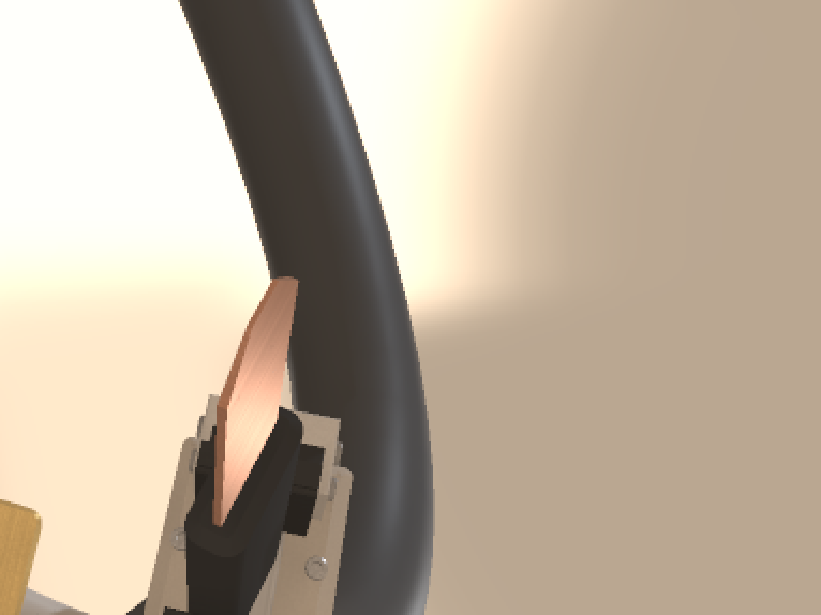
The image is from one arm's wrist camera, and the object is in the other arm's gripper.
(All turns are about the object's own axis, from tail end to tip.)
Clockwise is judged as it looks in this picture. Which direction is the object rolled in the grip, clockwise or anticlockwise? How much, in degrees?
15.4 deg clockwise

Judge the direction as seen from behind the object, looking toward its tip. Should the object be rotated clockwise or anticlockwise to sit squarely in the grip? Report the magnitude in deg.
15.4 deg clockwise
